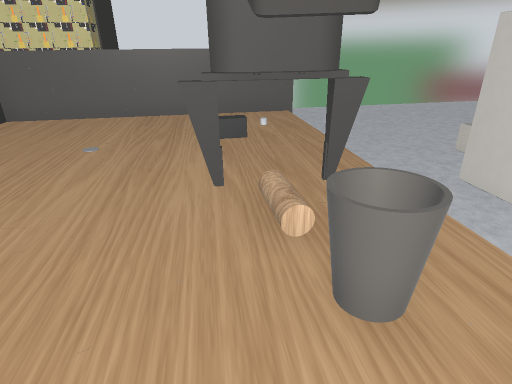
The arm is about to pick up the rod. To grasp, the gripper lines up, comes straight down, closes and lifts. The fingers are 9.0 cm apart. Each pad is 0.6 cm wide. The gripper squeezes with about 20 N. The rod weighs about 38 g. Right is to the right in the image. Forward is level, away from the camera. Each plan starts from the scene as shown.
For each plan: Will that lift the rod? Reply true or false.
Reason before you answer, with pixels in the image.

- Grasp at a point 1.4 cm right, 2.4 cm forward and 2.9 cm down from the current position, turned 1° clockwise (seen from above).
Open fingertips: (241, 202) and (329, 196)
Their height above the table: 0.9 cm
Way in: clear.
The fingers overlap it by 2.1 cm from their tips.
Width at the pads: 2.9 cm
Once gripped, the pads press on it head-on.
Weight: about 38 g
Center of mass: (283, 199), 1.2 cm horizontally from the middle of where it's gripped
The pads can hold that.
Answer: true

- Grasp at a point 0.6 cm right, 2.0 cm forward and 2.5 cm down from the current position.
Open fingertips: (233, 200) and (322, 195)
Their height above the table: 1.2 cm
Way in: clear.
The fingers overlap it by 1.8 cm from their tips.
Width at the pads: 3.0 cm
Once gripped, the pads press on it about 5° from head-on.
Weight: about 38 g
Center of mass: (283, 199), 0.9 cm horizontally from the middle of where it's gripped
The pads can hold that.
Answer: true

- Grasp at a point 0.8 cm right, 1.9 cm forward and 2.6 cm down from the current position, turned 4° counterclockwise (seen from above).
Open fingertips: (235, 203) and (323, 194)
Their height above the table: 1.2 cm
Way in: clear.
The fingers overlap it by 1.8 cm from their tips.
Width at the pads: 2.9 cm
Once gripped, the pads press on it head-on.
Weight: about 38 g
Center of mass: (283, 199), 0.8 cm horizontally from the middle of where it's gripped
The pads can hold that.
Answer: true
